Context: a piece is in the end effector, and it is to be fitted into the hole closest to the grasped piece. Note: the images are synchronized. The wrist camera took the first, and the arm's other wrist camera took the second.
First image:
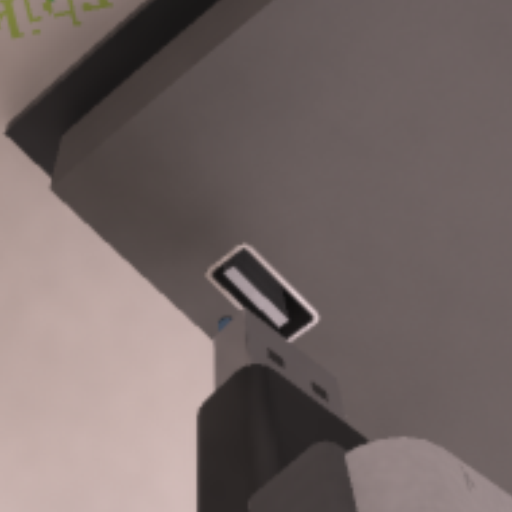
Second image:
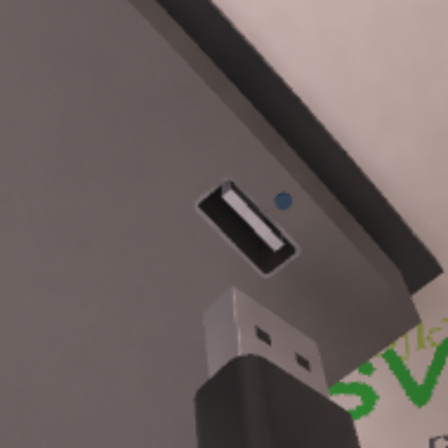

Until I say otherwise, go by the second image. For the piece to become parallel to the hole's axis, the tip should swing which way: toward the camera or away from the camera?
Away
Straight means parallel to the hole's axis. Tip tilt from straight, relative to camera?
6° toward the camera.
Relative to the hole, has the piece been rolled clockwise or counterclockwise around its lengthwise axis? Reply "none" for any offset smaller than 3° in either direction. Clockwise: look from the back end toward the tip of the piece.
Counterclockwise
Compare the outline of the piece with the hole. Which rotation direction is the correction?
Clockwise
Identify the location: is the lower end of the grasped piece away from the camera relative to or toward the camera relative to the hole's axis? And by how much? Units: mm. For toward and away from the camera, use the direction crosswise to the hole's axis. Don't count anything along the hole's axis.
Away, 3.4 mm
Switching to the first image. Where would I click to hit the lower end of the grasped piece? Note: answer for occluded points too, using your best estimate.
(276, 358)
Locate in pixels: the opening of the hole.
(263, 296)
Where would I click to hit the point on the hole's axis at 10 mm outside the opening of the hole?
(272, 349)
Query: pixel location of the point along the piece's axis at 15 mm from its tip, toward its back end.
(288, 453)
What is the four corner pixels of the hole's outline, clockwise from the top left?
(208, 273), (244, 246), (316, 318), (281, 343)
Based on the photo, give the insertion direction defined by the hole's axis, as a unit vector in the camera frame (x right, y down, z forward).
[-0.06, -0.47, 0.88]
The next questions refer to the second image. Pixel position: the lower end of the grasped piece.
(261, 327)
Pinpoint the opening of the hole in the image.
(248, 228)
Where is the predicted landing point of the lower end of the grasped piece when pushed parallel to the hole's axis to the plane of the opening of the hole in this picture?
(251, 254)
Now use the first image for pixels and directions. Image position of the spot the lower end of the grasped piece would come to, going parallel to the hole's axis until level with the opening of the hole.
(260, 269)
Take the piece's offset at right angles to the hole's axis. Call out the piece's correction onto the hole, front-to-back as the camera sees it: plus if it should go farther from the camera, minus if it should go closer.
+3.4 mm
